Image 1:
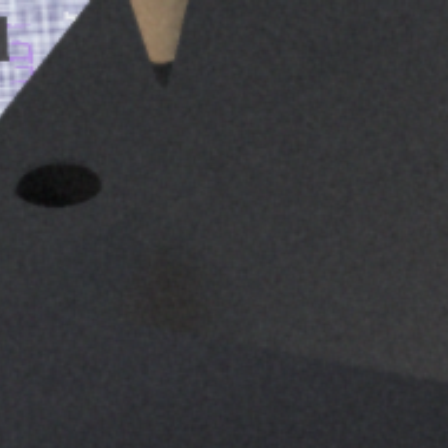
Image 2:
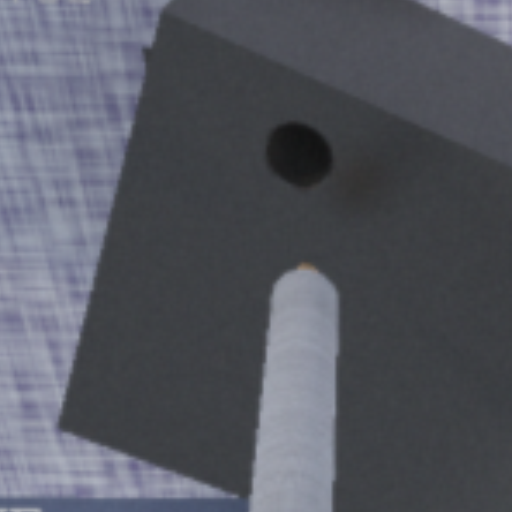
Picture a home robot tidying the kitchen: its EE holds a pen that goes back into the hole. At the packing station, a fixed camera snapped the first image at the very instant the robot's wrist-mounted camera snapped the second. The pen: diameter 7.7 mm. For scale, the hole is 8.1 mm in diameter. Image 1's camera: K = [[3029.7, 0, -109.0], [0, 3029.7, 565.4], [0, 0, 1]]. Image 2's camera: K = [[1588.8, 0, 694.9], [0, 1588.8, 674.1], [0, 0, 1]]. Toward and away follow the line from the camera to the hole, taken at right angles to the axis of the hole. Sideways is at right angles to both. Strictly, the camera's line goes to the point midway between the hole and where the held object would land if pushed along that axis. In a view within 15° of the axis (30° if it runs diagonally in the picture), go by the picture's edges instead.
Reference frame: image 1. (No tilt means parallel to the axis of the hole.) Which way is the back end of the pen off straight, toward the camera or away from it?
Away from the camera, by 9.7°.
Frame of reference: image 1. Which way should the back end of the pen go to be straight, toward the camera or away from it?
Toward the camera, by 9.7°.
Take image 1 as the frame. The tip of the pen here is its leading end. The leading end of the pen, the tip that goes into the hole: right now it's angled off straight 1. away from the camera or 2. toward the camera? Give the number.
2
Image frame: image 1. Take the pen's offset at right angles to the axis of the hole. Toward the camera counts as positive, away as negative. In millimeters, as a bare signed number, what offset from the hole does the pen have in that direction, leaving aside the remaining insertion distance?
-1.8
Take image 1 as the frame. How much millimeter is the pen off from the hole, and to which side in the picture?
10.3 mm to the right
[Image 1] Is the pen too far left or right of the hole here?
right
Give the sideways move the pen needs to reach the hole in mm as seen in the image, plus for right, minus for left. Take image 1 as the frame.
-10.3 mm
